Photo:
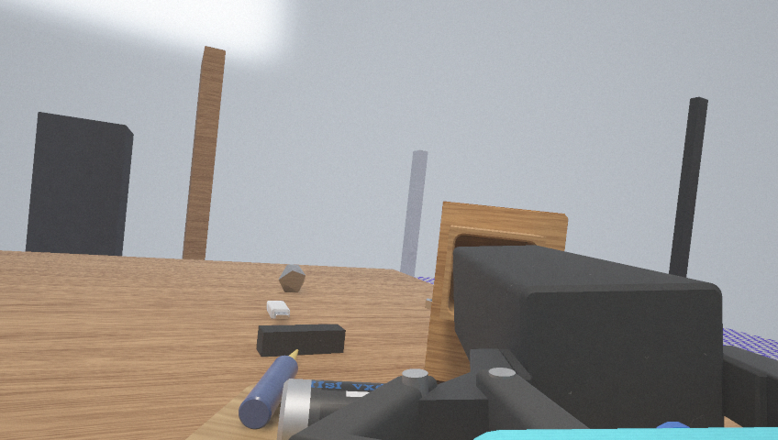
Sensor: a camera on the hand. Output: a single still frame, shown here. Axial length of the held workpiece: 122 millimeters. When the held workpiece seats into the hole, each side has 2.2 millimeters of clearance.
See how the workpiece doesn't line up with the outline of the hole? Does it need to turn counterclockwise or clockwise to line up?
clockwise

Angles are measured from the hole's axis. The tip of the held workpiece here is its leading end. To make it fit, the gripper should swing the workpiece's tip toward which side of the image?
Right
